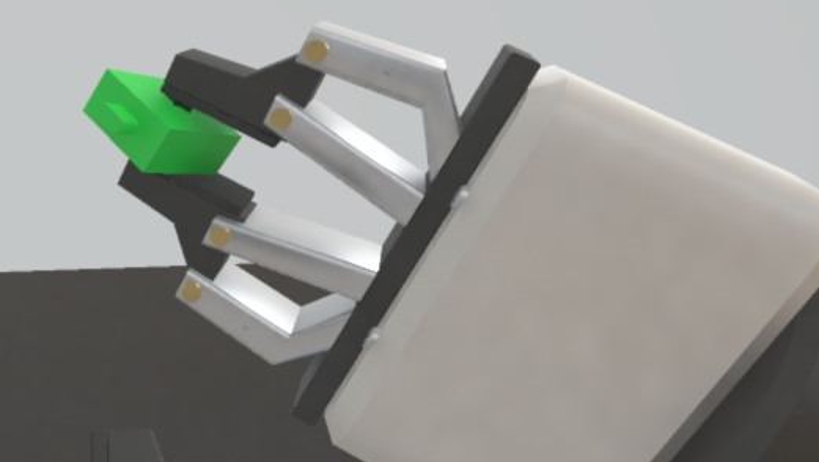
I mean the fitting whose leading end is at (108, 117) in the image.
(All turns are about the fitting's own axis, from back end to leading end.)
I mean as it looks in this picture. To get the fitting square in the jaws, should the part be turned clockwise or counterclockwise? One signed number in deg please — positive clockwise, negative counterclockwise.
-8

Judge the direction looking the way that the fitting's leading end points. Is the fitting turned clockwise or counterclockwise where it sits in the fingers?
Counterclockwise

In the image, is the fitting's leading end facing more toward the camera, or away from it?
Toward
